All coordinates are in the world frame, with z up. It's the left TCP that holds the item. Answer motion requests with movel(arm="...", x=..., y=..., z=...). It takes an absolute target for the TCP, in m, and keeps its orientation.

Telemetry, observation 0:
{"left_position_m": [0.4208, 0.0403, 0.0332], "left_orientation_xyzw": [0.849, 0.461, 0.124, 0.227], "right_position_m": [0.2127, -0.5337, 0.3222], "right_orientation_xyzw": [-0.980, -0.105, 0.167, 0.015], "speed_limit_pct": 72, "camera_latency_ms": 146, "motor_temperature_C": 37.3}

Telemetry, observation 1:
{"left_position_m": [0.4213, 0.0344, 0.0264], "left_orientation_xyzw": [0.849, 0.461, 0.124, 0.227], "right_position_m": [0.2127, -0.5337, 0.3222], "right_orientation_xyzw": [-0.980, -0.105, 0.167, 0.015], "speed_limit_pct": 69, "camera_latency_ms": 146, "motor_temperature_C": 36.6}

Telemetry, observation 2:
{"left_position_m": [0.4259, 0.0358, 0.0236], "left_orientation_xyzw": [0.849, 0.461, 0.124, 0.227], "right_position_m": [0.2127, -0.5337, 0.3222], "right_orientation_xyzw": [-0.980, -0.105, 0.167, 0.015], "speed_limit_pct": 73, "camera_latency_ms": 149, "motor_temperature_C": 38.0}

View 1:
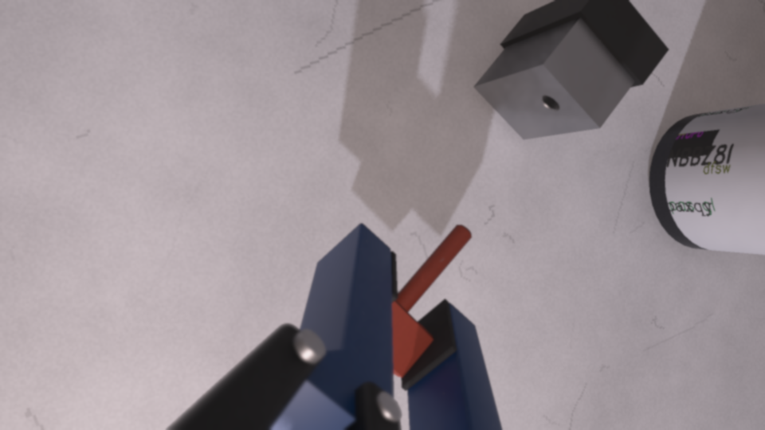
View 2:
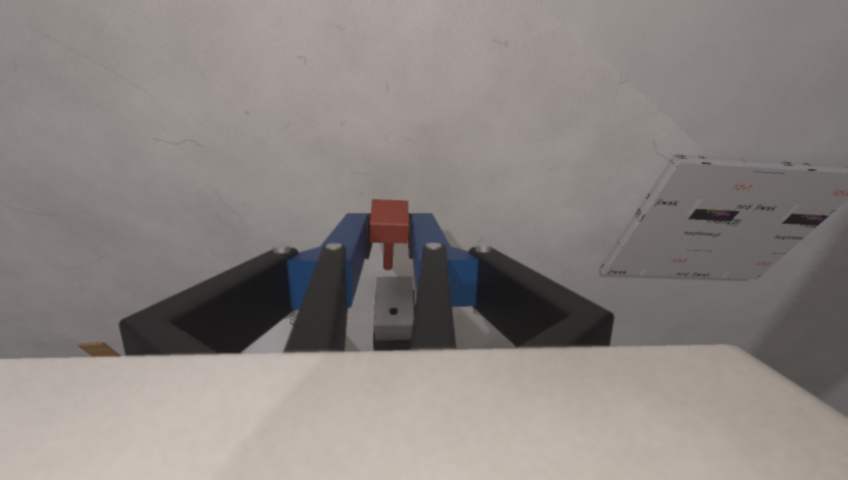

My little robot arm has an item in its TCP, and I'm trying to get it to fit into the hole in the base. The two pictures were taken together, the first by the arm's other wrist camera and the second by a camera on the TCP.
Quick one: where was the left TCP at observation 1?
[0.4213, 0.0344, 0.0264]
